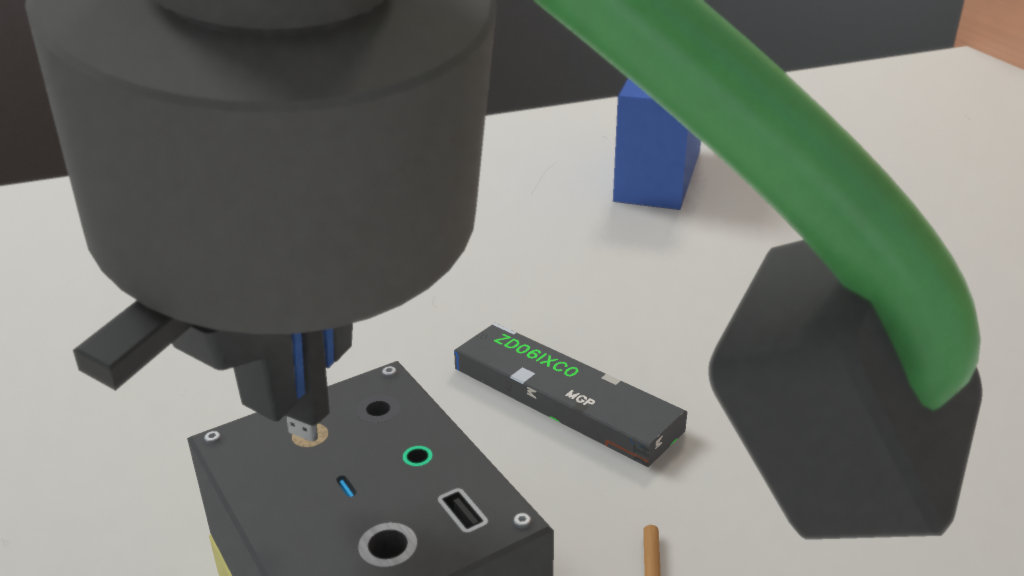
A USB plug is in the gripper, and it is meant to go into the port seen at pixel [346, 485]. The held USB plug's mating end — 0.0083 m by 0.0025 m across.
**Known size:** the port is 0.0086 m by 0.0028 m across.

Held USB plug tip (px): (303, 434)
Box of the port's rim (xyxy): [336, 475, 356, 496]
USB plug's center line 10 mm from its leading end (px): (299, 401)
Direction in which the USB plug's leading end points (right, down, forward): [-0.03, 0.86, 0.51]
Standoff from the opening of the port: 18.2 mm
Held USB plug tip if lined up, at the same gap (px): (338, 430)
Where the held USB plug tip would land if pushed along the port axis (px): (312, 490)
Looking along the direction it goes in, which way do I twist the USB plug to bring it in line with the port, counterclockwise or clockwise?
Twist it 29° clockwise.
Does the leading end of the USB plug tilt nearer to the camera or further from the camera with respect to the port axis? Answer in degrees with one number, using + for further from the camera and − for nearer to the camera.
-1
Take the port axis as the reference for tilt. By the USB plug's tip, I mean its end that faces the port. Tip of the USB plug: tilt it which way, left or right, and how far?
2° to the right
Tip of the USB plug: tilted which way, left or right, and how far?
2° to the left
